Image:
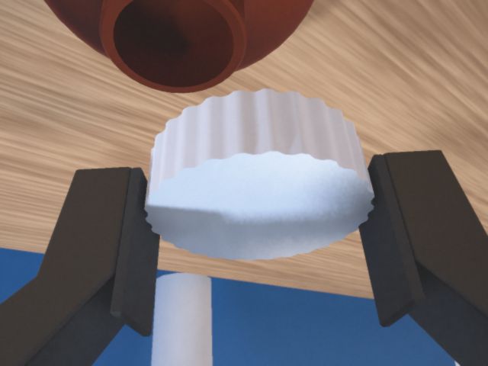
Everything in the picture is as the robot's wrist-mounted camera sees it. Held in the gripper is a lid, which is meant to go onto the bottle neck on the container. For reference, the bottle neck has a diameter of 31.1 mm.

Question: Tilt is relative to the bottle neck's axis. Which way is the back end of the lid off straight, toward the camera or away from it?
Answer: Toward the camera, by 5°.

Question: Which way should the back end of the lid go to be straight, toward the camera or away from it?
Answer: Away from the camera, by 5°.

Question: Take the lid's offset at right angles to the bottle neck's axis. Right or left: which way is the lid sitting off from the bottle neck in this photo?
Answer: right

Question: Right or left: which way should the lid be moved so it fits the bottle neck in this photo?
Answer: left

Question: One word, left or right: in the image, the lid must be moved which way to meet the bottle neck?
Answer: left
